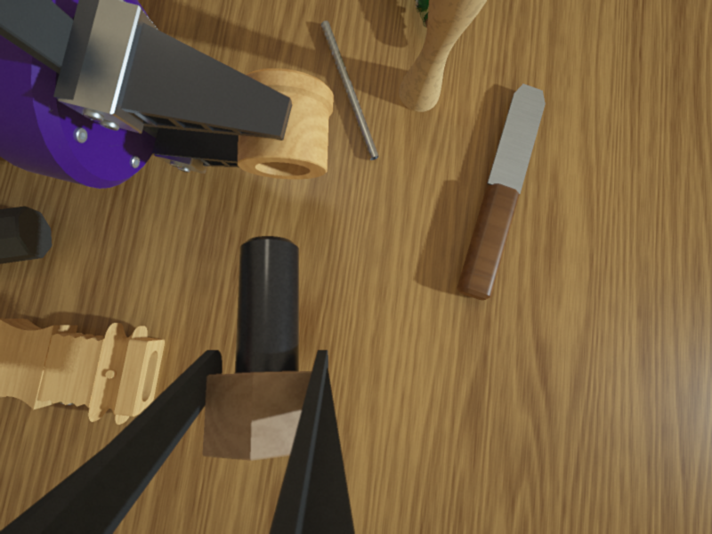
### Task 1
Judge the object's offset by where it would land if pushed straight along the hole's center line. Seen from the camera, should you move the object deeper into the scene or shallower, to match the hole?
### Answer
Deeper

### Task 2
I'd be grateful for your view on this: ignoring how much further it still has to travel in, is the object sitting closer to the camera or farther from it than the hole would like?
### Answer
closer

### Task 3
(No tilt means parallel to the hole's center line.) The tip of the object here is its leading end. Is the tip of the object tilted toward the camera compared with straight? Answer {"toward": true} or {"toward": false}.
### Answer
{"toward": false}

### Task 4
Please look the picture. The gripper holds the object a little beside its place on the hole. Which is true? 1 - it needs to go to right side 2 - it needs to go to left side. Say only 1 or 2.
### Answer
1

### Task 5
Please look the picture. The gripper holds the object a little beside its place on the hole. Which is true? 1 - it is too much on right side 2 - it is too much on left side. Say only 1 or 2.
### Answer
2

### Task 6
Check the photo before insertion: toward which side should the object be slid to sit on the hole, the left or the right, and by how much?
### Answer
The right, 3.8 mm
